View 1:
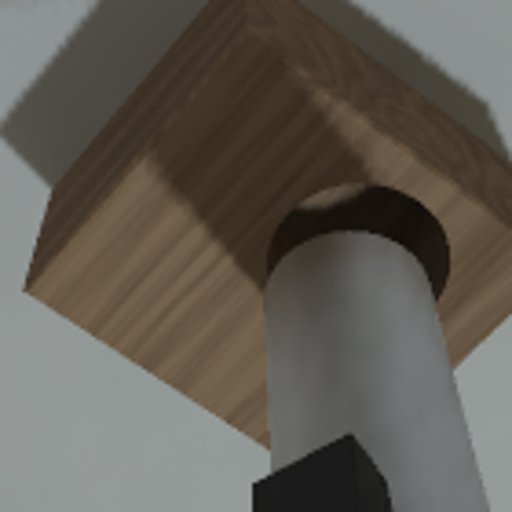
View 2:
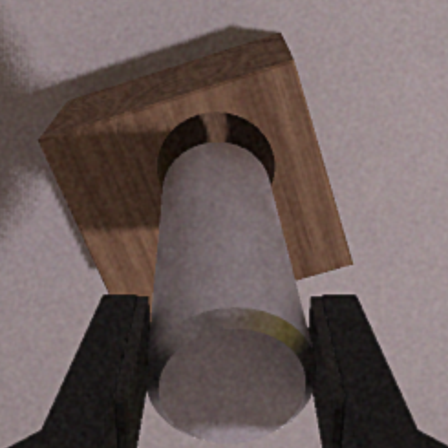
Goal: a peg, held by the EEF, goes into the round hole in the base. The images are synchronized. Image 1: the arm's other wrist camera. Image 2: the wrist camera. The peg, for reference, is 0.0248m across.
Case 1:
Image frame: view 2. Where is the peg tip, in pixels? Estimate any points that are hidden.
(216, 188)
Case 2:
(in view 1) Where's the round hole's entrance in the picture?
(358, 264)
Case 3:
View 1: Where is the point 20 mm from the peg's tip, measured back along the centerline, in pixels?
(360, 385)
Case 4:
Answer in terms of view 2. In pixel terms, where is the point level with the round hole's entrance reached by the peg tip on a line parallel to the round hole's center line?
(216, 178)
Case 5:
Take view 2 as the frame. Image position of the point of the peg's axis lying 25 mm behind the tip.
(220, 244)
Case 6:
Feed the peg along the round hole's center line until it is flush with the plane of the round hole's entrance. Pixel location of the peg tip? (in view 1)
(342, 273)
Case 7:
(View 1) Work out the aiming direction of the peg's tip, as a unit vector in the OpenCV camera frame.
[0.03, -0.40, 0.92]
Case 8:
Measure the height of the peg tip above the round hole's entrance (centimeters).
0.53
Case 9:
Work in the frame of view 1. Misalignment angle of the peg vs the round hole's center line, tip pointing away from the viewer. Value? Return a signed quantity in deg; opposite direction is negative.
-3
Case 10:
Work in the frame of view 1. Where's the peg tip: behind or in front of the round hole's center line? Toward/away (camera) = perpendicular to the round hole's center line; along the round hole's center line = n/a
Behind
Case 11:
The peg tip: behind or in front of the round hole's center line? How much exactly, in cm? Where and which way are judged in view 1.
0.11 cm behind
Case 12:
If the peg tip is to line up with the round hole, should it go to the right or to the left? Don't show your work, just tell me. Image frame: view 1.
Right
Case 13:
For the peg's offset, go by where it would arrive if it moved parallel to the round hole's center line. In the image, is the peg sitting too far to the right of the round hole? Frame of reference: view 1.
No
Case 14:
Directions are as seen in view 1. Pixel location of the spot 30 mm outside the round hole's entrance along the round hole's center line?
(383, 393)
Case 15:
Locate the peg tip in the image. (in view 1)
(346, 293)
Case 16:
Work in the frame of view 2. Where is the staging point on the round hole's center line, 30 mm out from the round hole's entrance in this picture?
(216, 228)
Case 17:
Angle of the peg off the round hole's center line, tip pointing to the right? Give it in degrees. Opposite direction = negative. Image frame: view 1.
1
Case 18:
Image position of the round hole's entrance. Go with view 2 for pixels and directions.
(216, 168)
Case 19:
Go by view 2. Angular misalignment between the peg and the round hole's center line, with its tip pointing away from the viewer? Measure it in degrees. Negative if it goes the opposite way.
-2
